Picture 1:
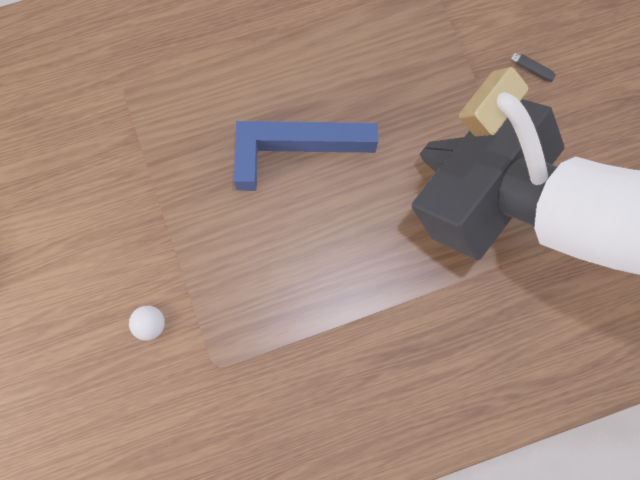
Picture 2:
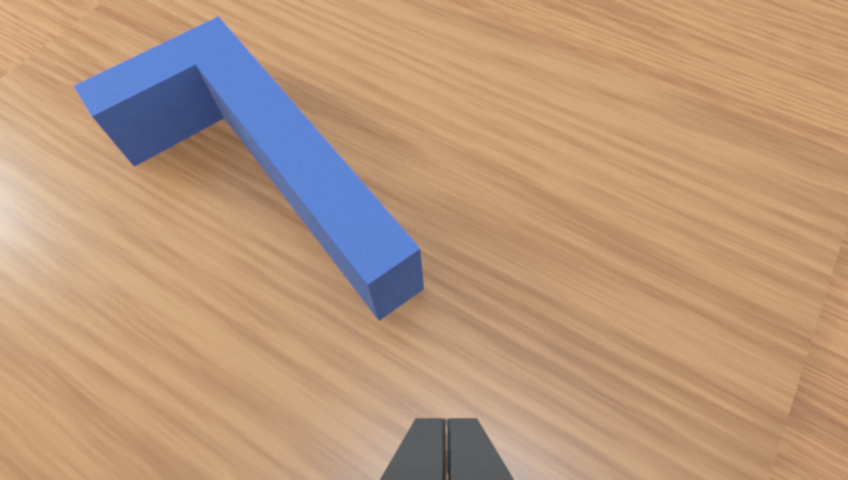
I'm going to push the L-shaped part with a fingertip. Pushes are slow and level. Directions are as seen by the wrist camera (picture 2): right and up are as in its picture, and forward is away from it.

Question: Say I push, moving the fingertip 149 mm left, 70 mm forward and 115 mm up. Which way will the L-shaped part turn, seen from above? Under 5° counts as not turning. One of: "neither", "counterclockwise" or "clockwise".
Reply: clockwise
